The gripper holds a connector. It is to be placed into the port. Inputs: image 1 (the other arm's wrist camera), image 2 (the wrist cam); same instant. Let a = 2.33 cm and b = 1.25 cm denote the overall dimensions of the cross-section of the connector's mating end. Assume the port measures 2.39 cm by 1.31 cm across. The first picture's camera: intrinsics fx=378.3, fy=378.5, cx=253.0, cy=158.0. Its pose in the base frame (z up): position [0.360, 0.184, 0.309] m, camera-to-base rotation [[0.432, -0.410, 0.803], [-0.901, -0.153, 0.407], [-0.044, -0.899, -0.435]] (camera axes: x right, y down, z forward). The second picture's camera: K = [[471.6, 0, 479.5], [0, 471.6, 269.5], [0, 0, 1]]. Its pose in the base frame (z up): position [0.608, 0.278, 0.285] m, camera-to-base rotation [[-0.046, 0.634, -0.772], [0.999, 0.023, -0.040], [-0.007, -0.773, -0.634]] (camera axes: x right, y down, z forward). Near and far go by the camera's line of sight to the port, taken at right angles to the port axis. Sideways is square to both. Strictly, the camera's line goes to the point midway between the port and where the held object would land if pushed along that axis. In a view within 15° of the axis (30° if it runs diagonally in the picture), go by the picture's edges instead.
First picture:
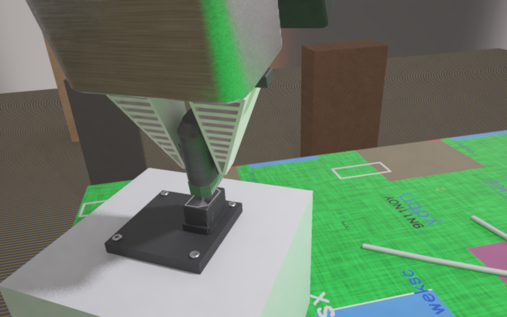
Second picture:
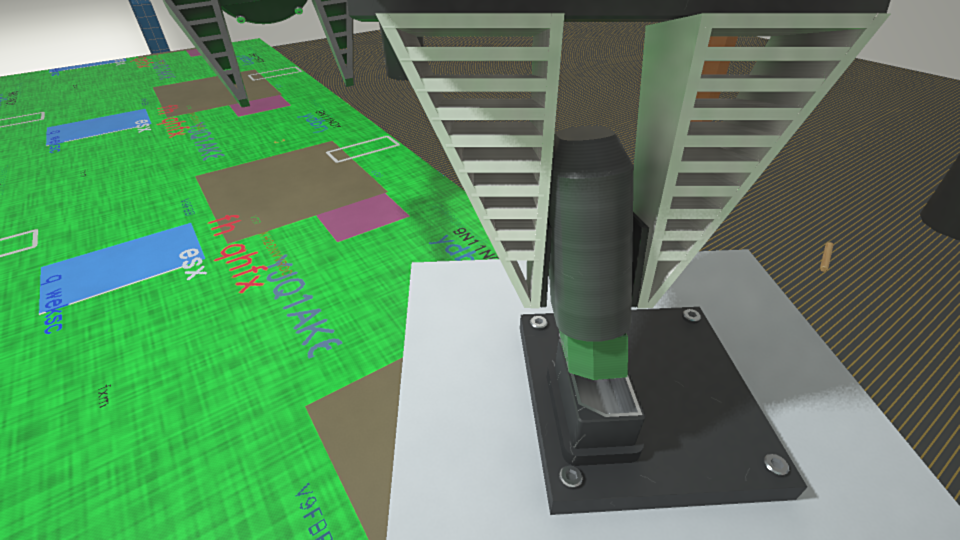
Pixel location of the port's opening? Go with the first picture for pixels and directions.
x=204, y=196
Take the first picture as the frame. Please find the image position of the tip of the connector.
x=208, y=184
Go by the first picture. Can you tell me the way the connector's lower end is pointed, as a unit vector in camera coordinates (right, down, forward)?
[0.04, 0.74, 0.67]
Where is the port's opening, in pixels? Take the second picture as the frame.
x=599, y=374
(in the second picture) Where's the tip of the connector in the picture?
x=589, y=351
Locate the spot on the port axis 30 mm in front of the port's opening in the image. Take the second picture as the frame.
x=619, y=288
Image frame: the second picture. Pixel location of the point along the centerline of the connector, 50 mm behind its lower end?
x=584, y=147
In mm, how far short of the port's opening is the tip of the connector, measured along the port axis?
9.5 mm
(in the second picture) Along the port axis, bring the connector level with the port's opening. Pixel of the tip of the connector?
x=584, y=375
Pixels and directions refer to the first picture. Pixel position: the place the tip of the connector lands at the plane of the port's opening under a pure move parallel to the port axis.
x=210, y=197
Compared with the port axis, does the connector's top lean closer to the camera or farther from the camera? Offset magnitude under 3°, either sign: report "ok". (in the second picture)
farther
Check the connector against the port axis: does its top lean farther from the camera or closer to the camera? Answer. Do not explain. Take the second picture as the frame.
farther
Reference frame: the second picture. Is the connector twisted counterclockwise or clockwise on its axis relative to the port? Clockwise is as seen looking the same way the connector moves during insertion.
clockwise
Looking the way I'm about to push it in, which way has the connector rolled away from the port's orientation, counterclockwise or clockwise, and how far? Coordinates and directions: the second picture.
Clockwise, 3.2°.
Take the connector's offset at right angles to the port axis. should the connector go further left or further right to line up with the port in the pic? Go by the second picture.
further right
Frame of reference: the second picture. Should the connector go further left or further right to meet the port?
right
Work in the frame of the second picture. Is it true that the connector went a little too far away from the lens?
No
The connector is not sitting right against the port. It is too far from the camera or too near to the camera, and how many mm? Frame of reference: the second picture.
Too near to the camera, by 1.7 mm.
